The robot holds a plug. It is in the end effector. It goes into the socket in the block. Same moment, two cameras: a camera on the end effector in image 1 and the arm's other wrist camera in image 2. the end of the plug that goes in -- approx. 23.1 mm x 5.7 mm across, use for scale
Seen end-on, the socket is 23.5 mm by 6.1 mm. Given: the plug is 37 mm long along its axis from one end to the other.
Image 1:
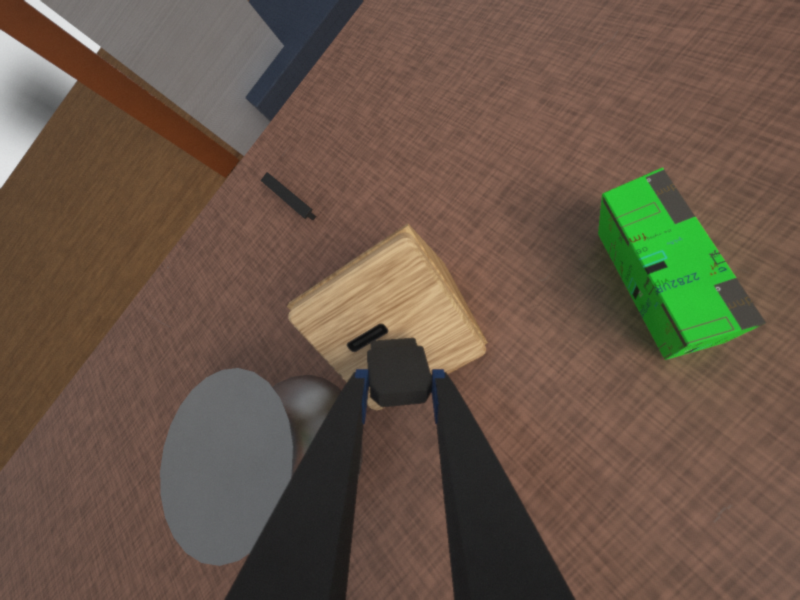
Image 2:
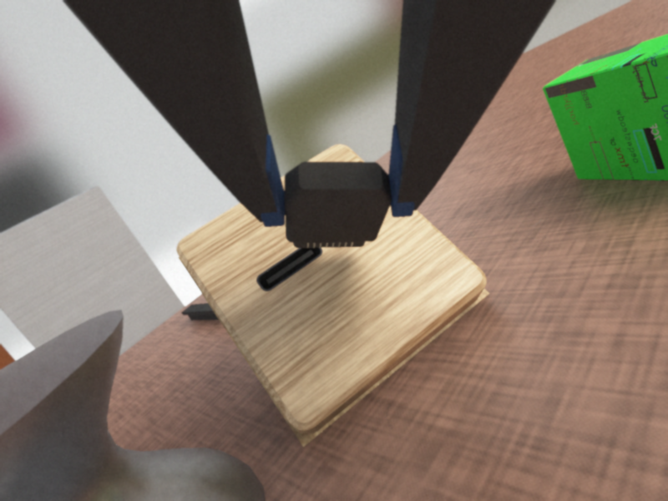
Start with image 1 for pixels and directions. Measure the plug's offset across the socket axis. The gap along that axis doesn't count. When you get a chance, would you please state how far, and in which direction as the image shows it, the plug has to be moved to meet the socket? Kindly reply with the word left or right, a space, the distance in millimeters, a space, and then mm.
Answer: left 13.6 mm
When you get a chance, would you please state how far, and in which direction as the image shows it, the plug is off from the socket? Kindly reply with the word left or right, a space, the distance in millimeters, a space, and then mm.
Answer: right 13.6 mm
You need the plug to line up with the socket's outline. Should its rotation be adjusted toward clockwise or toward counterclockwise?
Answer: It should be adjusted toward counterclockwise.
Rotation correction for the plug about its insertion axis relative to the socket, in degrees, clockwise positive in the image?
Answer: -34
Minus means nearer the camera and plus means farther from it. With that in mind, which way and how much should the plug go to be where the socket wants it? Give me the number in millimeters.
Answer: +4.4 mm
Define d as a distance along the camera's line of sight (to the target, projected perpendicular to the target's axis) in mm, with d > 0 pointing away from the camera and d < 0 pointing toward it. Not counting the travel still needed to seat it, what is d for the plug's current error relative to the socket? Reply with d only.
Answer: -4.4
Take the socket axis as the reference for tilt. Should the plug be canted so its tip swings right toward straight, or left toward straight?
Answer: Right
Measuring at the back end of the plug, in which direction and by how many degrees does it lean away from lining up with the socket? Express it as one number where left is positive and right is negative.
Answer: -8°
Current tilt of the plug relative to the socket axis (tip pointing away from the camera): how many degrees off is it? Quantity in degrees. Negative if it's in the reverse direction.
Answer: -5
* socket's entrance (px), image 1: (367, 338)
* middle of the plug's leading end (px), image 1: (393, 343)
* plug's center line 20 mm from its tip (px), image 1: (398, 370)
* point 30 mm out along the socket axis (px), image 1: (362, 372)
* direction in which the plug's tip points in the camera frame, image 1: [-0.13, -0.53, 0.84]
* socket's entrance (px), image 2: (290, 265)
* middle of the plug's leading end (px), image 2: (329, 239)
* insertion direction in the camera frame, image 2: [0.06, 0.50, 0.87]
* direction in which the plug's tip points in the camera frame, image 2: [-0.08, 0.41, 0.91]
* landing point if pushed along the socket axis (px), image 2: (330, 254)
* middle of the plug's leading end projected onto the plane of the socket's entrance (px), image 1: (393, 333)
